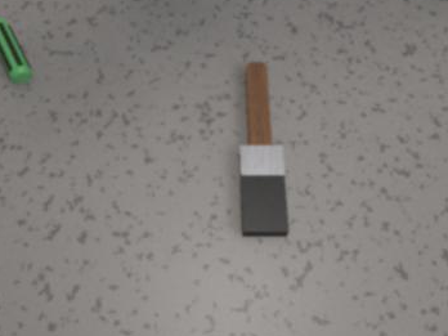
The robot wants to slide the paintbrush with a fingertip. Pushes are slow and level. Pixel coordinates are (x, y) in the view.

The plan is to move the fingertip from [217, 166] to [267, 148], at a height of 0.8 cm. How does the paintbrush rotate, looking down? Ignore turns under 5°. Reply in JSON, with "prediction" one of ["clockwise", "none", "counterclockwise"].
{"prediction": "none"}

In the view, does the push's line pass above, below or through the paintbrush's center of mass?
Through it

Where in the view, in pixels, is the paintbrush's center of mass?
[260, 152]

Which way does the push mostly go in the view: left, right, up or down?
right
